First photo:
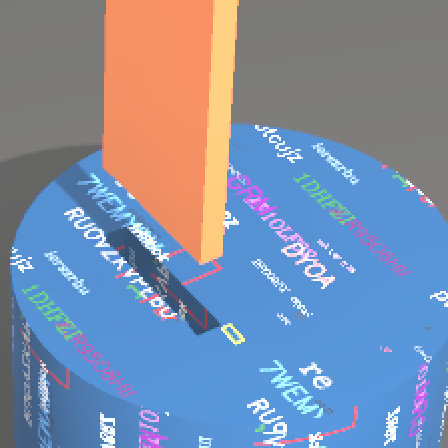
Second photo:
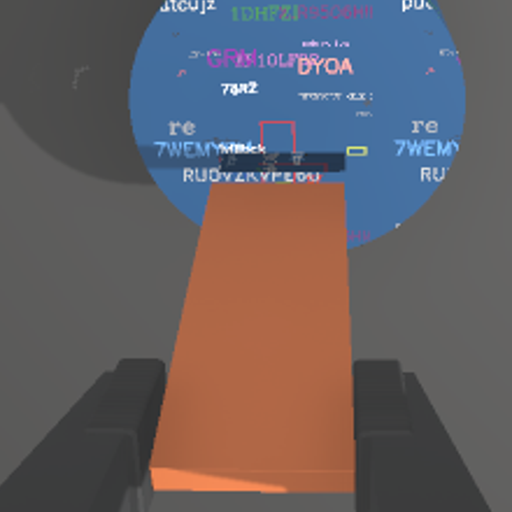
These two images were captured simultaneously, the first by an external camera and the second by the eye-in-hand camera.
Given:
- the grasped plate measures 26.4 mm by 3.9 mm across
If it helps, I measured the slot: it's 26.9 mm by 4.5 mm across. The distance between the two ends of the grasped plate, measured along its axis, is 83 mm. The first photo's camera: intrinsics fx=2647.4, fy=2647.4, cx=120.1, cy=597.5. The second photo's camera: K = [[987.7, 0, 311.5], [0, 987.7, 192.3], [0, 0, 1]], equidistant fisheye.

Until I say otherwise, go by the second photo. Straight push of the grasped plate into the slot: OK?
Yes. It's lined up and straight, so push it straight in.
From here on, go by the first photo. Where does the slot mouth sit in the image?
(160, 280)
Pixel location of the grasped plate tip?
(161, 211)
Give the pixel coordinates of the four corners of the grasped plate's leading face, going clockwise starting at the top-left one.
(103, 168), (125, 159), (222, 256), (200, 266)
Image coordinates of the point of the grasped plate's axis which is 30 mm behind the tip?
(168, 47)
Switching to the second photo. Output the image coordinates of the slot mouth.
(281, 162)
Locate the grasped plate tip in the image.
(278, 191)
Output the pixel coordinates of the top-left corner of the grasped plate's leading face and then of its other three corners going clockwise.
(211, 182), (344, 181), (344, 199), (212, 200)
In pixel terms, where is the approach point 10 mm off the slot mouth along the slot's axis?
(279, 183)
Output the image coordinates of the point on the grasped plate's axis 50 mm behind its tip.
(264, 335)
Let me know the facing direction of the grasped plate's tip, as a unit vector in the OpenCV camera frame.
[0.01, -0.45, 0.89]
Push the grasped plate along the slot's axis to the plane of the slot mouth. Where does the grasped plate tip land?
(280, 162)
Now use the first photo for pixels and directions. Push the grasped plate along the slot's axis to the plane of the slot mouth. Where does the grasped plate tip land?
(159, 279)
